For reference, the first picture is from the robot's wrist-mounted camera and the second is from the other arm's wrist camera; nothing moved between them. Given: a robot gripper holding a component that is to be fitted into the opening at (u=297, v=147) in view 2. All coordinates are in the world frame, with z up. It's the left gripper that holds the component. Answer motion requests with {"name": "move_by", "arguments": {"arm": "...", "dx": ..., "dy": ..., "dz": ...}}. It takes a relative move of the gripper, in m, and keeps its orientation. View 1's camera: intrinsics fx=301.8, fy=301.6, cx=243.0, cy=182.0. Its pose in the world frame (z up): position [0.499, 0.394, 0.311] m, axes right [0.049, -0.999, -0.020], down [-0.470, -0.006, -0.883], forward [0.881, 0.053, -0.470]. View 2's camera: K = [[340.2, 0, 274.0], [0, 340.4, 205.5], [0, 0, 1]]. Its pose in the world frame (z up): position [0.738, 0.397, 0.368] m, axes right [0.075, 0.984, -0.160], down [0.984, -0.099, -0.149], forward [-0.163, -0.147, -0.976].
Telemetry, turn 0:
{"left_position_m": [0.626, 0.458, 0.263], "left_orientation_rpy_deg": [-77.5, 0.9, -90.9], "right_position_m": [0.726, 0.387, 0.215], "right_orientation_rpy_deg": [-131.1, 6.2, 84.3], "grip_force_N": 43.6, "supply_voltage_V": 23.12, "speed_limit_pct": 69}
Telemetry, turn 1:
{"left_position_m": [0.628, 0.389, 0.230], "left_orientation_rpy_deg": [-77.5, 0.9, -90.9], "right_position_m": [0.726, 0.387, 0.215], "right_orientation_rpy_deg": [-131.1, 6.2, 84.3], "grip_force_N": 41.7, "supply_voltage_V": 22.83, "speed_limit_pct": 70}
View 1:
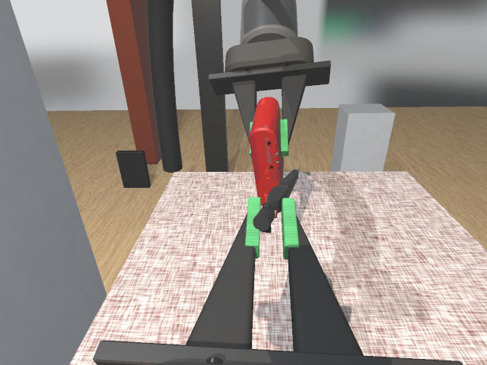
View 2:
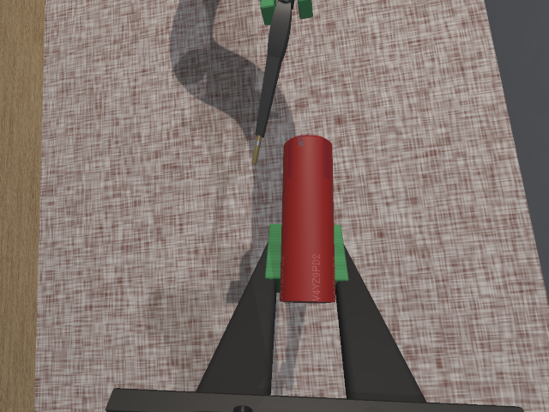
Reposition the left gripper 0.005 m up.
{"name": "move_by", "arguments": {"arm": "left", "dx": 0.000, "dy": 0.000, "dz": 0.005}}

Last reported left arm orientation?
[-77.5, 0.9, -90.9]

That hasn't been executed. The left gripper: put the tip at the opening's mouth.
{"name": "move_by", "arguments": {"arm": "left", "dx": 0.001, "dy": 0.022, "dz": 0.018}}
